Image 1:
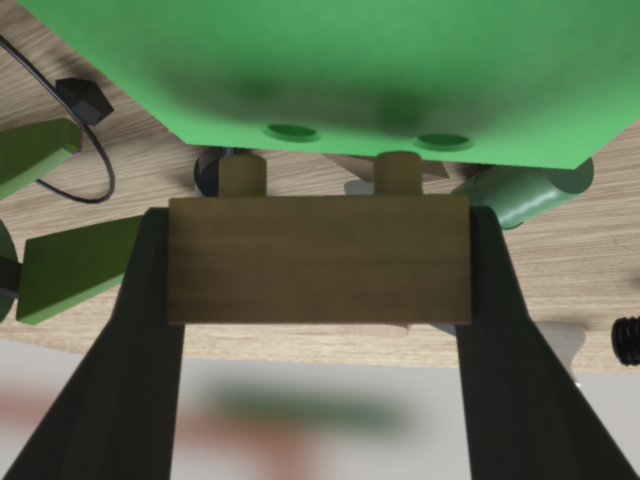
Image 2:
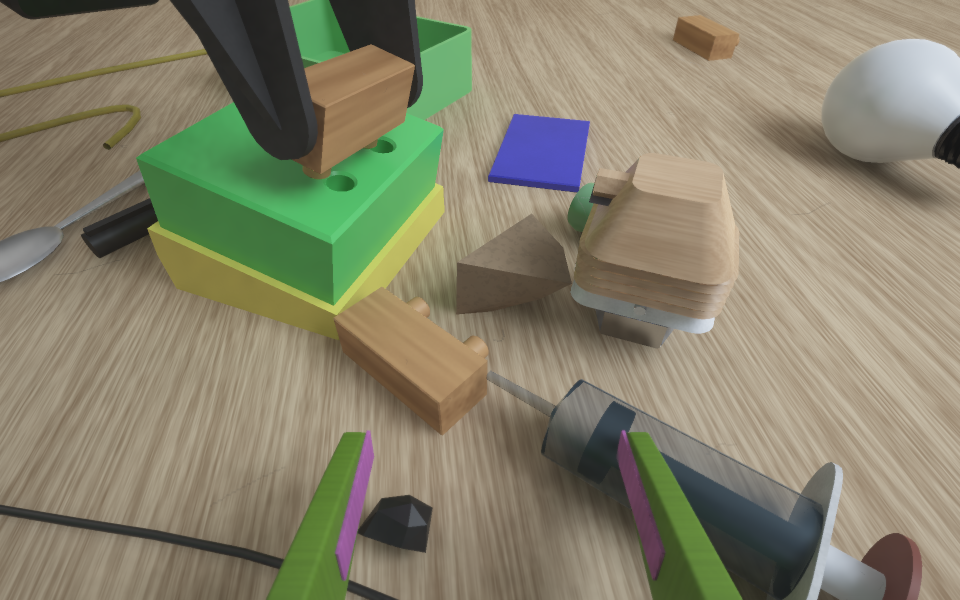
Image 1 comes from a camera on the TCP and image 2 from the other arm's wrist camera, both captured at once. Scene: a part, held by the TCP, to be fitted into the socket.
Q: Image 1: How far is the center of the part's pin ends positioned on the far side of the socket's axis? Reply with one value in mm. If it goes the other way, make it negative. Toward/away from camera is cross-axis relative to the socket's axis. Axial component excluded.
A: -2.2

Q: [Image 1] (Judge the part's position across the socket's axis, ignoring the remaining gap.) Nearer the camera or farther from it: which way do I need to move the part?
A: Farther from it.

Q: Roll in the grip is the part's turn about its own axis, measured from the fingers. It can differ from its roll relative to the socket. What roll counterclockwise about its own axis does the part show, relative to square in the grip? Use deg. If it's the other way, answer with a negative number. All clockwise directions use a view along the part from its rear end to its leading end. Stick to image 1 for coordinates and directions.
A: 4

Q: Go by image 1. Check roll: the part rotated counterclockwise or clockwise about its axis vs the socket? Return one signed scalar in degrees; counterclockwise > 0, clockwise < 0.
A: -3

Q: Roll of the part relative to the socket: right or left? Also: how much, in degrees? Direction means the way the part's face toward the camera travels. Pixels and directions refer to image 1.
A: Right, 3°

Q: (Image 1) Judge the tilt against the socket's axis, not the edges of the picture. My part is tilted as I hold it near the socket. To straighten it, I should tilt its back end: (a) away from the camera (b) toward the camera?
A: b

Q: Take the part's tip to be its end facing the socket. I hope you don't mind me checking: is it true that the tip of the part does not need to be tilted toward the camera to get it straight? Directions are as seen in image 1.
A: Yes
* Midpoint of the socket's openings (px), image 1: [365, 138]
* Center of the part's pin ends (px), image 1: [319, 156]
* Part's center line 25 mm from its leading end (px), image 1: [320, 300]
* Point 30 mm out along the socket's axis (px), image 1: [350, 306]
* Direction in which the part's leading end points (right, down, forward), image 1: [0.00, -1.00, 0.08]
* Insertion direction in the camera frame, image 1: [0.10, -0.99, 0.11]
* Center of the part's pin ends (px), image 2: [342, 157]
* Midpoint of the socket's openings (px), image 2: [361, 161]
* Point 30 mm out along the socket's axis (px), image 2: [364, 77]
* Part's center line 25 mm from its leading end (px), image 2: [349, 83]
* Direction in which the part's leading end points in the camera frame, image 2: [-0.27, 0.69, 0.67]
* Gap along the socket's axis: 4.6 mm
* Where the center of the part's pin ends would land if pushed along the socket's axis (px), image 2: [342, 168]
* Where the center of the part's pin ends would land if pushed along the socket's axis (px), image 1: [322, 131]

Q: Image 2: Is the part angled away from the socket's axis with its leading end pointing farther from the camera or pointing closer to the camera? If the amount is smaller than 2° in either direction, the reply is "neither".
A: Closer
